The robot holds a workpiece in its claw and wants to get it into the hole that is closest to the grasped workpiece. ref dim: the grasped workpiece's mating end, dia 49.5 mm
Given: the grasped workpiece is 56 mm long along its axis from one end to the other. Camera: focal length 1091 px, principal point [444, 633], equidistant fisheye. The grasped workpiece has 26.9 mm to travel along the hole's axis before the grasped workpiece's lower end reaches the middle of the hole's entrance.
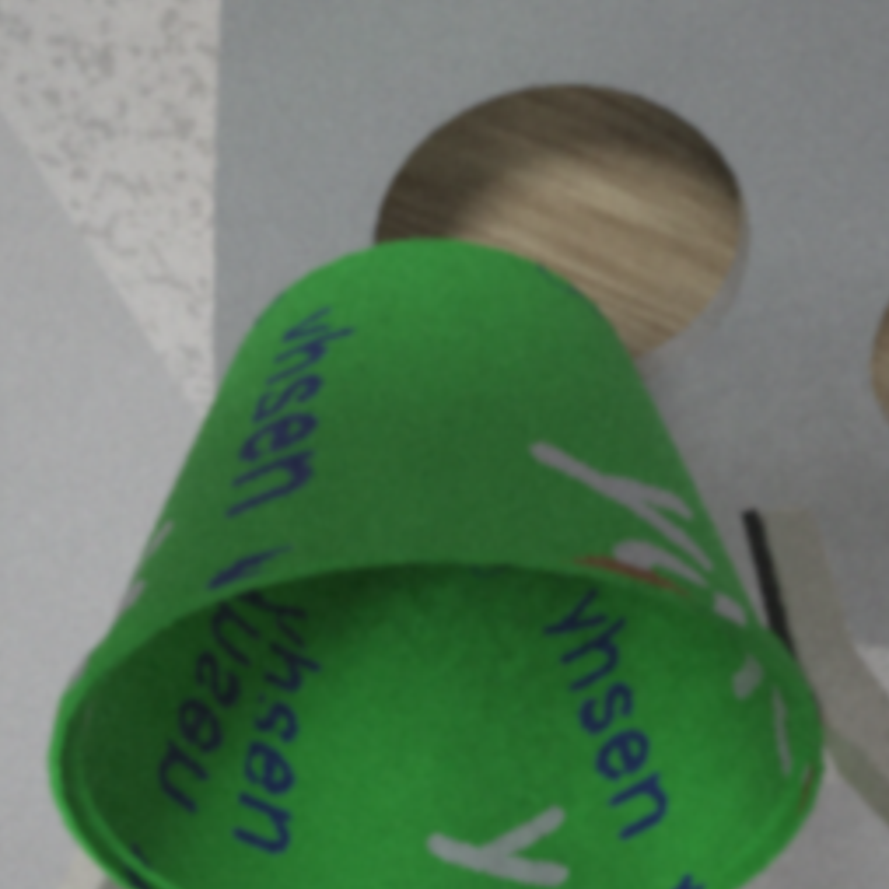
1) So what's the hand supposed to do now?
Tilt the workpiece's back end 2.2° away from the viewer, pivoting on its leading end. Shift the workpiece 18.3 mm to the right and 4.8 mm toward the viewer. Then slide it straight in.
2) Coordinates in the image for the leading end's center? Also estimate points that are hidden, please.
[431, 419]
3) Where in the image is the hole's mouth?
[563, 256]
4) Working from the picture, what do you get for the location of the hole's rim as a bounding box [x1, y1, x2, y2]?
[372, 83, 749, 400]
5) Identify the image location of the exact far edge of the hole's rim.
[567, 399]
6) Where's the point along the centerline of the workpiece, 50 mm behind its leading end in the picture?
[436, 772]
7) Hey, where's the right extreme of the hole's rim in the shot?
[749, 249]
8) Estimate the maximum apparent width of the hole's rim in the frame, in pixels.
378 px
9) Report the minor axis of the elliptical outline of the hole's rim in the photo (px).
313 px
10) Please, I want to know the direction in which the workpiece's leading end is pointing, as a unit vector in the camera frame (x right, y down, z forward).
[-0.02, -0.76, 0.65]
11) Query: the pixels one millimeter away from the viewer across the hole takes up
6.1
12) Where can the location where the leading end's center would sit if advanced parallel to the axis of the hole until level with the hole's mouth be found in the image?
[432, 294]
